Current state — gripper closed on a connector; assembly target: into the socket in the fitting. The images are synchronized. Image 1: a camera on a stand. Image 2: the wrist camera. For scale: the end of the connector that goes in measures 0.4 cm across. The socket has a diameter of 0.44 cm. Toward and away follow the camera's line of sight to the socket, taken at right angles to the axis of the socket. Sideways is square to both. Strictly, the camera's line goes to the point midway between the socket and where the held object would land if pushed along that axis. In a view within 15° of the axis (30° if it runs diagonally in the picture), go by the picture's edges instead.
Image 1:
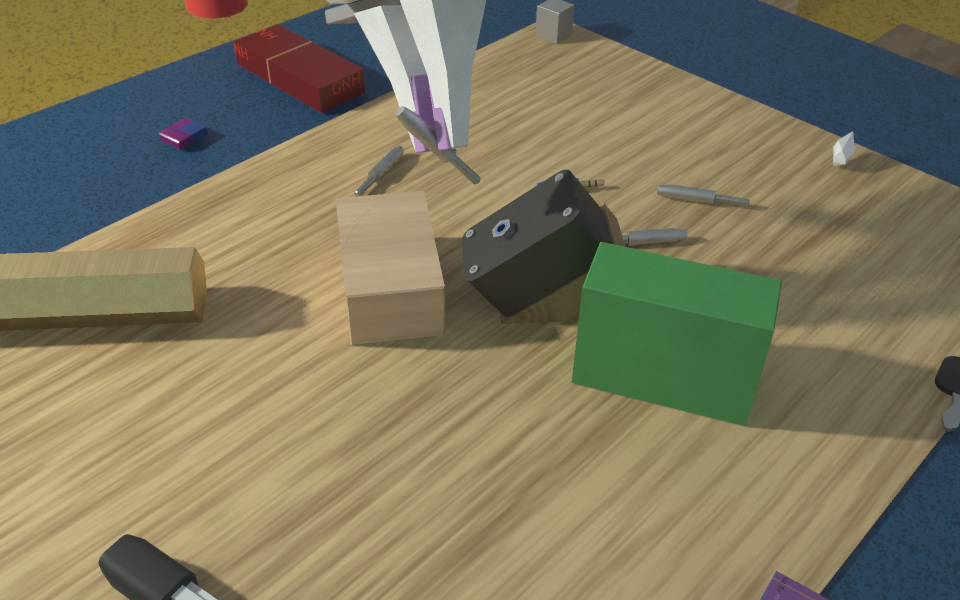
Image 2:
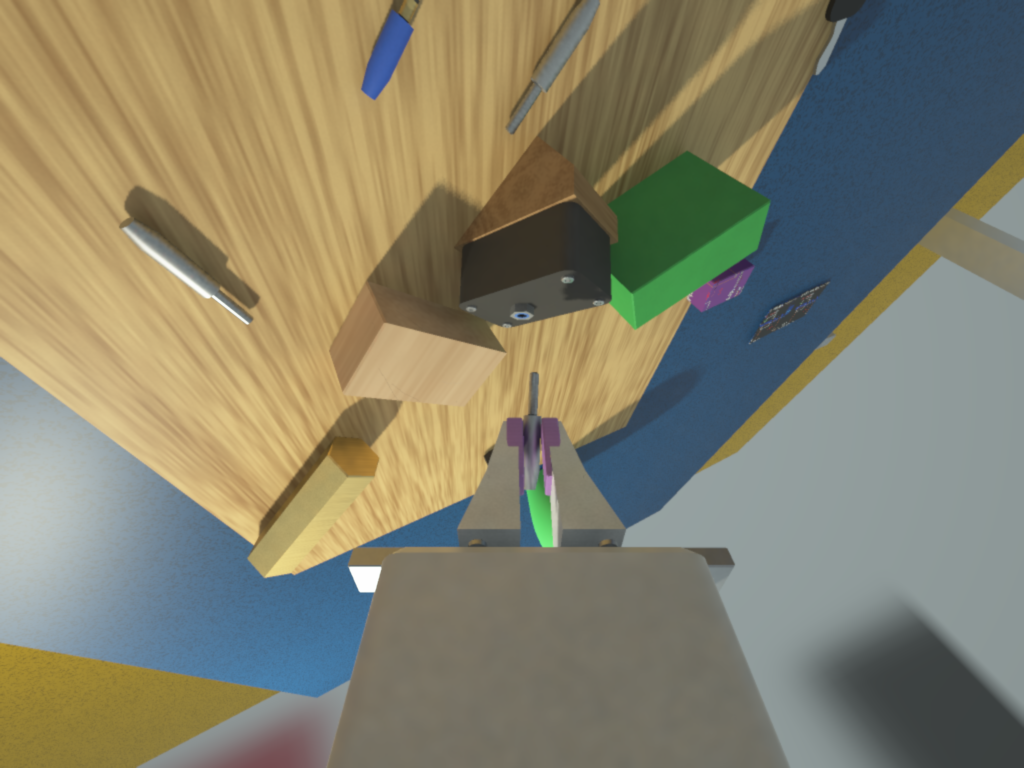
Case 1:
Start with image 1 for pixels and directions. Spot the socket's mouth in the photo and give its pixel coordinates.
[501, 228]
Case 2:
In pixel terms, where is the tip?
[477, 181]
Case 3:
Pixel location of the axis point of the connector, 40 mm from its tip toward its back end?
[412, 122]
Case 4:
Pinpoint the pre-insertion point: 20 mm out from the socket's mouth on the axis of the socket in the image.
[473, 199]
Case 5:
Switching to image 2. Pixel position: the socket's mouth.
[521, 315]
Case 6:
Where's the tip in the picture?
[534, 372]
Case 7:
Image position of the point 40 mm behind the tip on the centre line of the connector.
[530, 470]
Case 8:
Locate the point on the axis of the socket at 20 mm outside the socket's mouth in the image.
[521, 359]
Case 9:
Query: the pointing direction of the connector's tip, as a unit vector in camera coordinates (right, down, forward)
[0.05, -0.99, 0.13]
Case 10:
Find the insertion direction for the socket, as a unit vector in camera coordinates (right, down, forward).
[0.02, -0.98, 0.21]
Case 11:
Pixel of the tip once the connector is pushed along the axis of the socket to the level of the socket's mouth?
[535, 312]
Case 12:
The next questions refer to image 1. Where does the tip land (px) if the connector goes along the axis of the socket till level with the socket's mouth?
[514, 220]
